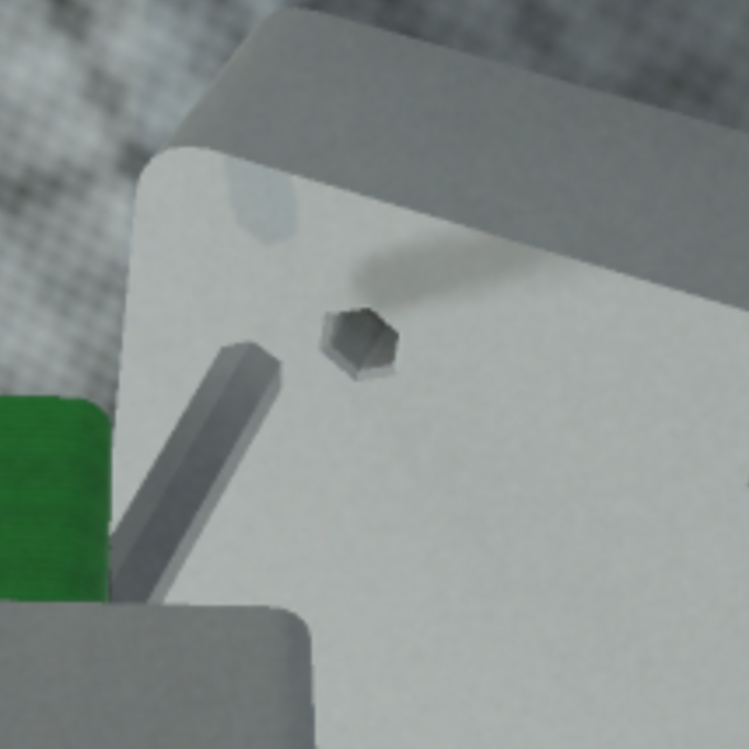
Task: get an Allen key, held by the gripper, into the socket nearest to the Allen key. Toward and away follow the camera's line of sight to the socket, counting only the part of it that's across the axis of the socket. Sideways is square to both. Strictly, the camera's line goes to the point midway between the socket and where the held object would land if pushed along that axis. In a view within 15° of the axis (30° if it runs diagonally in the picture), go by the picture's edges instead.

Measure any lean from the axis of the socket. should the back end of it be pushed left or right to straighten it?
left
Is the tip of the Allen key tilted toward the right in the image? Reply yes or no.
no
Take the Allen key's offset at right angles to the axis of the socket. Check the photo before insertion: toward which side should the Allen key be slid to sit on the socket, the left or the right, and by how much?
The right, 5 mm
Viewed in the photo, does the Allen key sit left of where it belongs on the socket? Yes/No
Yes
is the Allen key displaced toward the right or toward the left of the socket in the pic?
toward the left
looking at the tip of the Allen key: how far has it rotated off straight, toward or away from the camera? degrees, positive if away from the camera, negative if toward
-4.0°
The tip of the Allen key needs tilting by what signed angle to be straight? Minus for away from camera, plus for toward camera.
-4.0°
